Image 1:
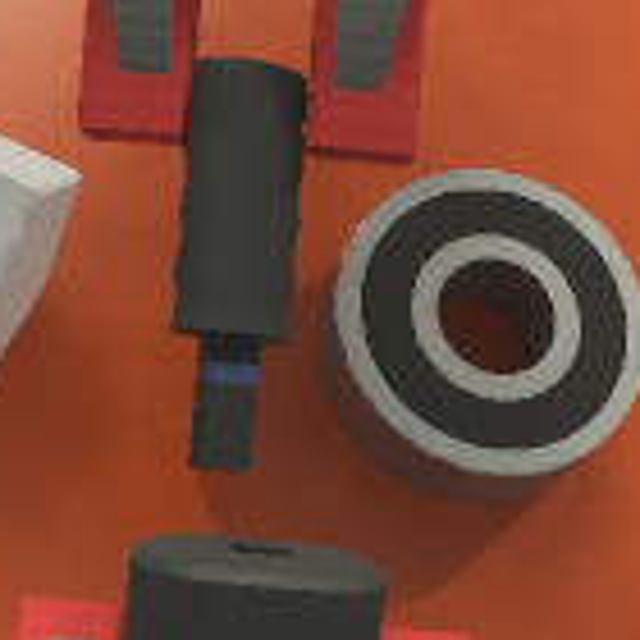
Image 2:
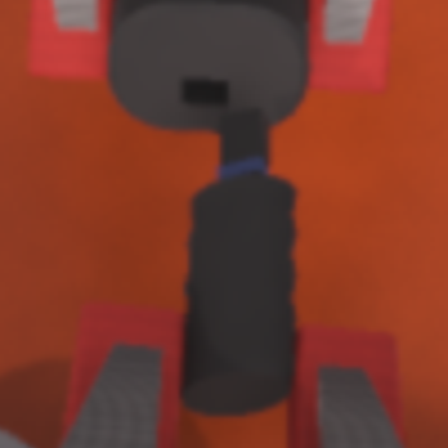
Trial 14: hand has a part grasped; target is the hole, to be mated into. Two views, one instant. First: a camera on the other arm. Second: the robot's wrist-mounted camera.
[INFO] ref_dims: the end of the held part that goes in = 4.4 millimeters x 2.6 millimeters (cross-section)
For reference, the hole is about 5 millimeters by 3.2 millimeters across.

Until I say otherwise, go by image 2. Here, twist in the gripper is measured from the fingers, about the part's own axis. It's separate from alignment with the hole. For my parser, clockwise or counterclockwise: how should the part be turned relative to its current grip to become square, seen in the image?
clockwise
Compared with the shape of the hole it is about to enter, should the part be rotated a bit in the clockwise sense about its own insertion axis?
Yes
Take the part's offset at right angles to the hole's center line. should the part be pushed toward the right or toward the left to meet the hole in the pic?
toward the left
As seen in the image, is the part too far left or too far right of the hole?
Too far right
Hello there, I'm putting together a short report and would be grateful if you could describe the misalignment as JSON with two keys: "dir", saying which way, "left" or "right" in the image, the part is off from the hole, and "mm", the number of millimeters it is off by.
{"dir": "right", "mm": 4.2}
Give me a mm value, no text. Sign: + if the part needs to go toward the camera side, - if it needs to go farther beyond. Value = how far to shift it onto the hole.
-1.1
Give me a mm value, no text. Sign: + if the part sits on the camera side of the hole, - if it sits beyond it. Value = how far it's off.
1.1
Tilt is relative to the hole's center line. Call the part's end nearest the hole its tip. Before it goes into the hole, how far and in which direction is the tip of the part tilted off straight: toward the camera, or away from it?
10° toward the camera
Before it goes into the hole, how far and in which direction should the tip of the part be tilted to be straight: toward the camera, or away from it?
10° away from the camera
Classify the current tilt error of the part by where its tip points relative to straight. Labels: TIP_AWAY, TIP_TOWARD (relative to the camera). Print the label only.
TIP_TOWARD
